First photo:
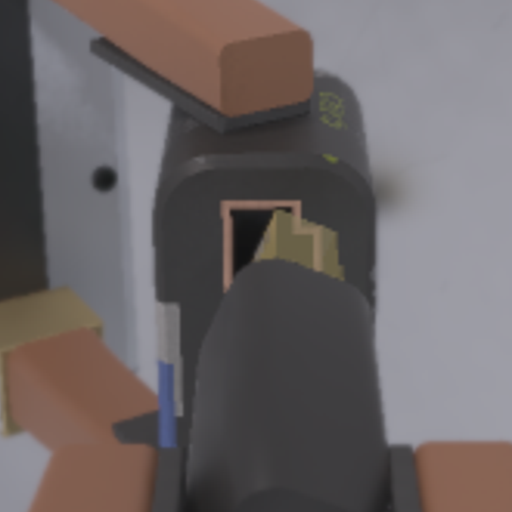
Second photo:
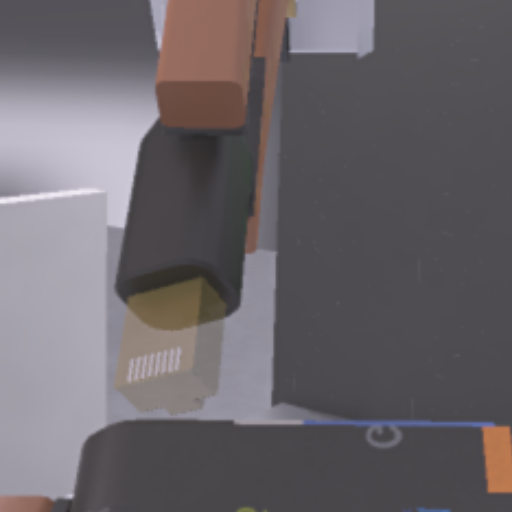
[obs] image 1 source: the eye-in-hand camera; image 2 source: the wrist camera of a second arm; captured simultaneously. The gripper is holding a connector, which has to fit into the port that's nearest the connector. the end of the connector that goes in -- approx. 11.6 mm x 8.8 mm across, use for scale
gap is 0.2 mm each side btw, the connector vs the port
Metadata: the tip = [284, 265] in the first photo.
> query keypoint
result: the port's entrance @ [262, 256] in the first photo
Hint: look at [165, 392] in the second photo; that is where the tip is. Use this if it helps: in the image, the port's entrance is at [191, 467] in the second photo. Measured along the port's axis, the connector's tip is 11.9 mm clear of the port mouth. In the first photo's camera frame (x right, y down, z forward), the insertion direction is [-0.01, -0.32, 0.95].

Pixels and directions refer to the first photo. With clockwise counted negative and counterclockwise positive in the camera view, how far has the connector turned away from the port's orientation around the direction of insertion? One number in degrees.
-23.4°
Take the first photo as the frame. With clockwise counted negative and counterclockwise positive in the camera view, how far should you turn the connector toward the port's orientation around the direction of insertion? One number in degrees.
+23.4°
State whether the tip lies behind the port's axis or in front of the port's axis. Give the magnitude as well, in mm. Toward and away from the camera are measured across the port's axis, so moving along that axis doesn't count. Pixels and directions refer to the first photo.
4.8 mm in front
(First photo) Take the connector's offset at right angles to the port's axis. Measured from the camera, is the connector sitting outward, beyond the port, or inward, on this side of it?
Inward
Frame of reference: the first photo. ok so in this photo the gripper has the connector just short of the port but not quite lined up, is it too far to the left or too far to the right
too far to the right
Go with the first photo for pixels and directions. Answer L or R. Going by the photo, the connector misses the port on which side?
R
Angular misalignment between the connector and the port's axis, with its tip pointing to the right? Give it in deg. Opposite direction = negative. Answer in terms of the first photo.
0.0
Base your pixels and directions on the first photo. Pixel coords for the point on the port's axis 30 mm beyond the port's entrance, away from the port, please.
[259, 398]
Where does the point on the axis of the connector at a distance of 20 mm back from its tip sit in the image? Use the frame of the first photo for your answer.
[285, 364]
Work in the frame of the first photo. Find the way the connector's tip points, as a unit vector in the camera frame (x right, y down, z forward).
[-0.01, -0.32, 0.95]
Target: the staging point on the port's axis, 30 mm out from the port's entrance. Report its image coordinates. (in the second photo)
[212, 270]
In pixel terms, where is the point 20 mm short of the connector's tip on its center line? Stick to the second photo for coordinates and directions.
[181, 270]
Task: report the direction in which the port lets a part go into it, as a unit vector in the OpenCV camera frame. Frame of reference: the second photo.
[-0.02, 0.77, -0.64]
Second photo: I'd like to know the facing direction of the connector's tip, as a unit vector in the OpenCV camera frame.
[-0.02, 0.77, -0.64]
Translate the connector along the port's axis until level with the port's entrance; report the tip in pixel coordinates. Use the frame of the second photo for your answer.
[154, 476]
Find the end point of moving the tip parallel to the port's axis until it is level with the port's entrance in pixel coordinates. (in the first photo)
[283, 217]
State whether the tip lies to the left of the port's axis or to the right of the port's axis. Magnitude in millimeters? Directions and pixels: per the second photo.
4.3 mm left
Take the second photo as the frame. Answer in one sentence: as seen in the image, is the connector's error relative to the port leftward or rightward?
Its error is leftward.
